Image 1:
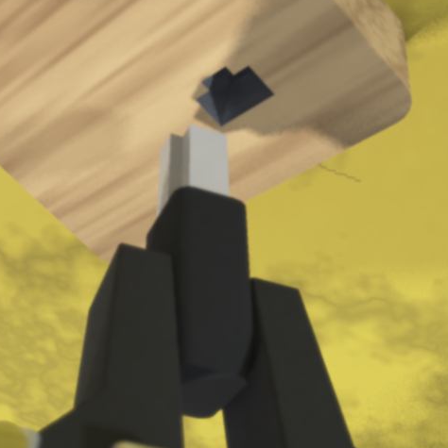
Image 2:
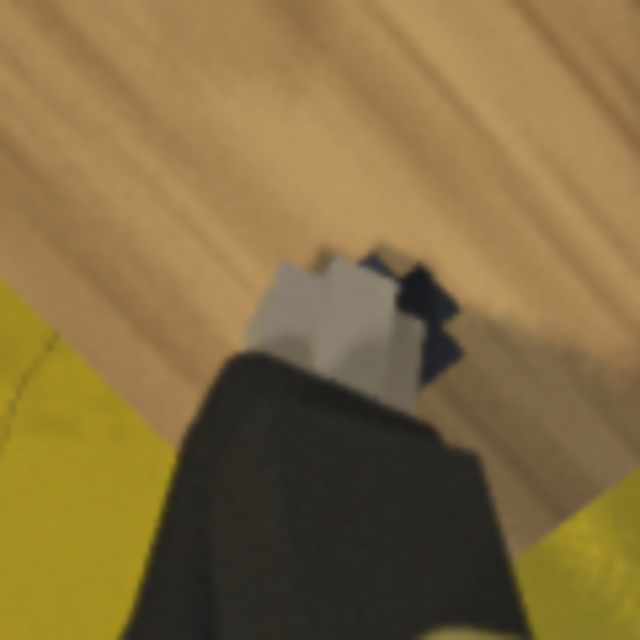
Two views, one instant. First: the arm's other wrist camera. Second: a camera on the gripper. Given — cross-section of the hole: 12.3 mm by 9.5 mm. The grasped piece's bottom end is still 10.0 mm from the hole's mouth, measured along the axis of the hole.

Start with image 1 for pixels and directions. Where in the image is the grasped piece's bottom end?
[195, 150]
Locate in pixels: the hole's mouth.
[234, 97]
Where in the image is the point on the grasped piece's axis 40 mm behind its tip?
[194, 370]
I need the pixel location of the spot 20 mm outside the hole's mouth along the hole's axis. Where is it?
[218, 166]
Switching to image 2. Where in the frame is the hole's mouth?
[386, 330]
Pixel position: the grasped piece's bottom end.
[335, 322]
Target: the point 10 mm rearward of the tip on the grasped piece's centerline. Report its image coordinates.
[320, 401]
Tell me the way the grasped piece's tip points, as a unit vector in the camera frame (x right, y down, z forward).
[0.20, -0.44, 0.87]
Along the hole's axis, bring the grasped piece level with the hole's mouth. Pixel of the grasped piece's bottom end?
[325, 270]
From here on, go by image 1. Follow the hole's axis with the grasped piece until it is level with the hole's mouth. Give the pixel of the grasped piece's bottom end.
[204, 117]
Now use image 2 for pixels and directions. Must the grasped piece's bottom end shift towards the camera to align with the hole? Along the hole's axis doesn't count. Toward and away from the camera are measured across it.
No
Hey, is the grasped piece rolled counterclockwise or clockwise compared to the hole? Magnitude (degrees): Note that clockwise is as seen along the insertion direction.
Counterclockwise, 25.6°
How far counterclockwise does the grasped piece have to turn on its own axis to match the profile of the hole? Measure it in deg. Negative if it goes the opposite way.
-25.6
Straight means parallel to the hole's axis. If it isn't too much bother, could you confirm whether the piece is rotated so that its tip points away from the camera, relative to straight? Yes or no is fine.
No
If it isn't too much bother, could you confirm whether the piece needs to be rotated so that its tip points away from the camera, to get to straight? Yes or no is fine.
Yes
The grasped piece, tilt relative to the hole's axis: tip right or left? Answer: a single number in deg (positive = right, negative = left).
11.9
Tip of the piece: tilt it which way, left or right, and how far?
11.9° to the left
